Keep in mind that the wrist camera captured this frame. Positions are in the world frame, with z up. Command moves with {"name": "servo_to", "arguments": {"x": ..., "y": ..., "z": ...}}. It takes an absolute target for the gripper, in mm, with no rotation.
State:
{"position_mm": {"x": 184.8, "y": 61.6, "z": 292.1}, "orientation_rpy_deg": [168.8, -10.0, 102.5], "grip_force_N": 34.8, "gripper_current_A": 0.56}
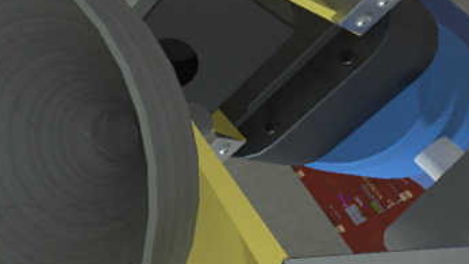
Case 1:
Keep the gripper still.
{"name": "servo_to", "arguments": {"x": 184.8, "y": 61.6, "z": 292.1}}
